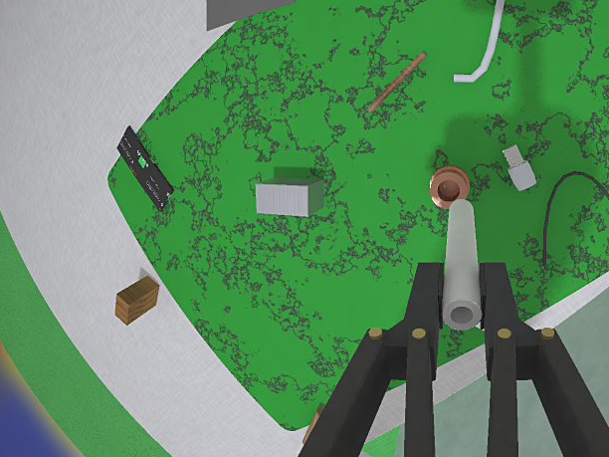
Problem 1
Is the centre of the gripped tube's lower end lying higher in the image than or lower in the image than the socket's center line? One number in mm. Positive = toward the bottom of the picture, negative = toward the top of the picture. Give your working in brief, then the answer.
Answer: Leading end at (461, 210), socket at (448, 190)
Gap along the axis ≈ 31.5 mm
Pushed straight in, it lands at (461, 201)
Its miss has a component of 10.3 px toward the bottom of the picture
Scale that way ≈ 1.35 px/mm
Offset = 10.3 / 1.35 = 7.6 mm
=> 7.6
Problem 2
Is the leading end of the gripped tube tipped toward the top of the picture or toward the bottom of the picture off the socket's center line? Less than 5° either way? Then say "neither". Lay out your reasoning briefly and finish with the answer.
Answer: Leading end at (461, 210)
50 mm back along its center line: (461, 244)
If it were straight, that would be at (461, 231)
The difference has a component of 14.1 px toward the bottom of the picture
At about 1.82 px/mm, that's 14.1 / 1.82 = 7.7 mm
Its rear end leans asin(7.7 / 50) = 9° that way, so its leading end points toward the top of the picture
=> Up
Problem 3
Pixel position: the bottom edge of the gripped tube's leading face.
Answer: (461, 221)
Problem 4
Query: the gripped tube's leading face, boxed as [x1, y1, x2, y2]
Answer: [449, 199, 473, 221]
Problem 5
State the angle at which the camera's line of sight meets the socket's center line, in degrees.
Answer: 10°
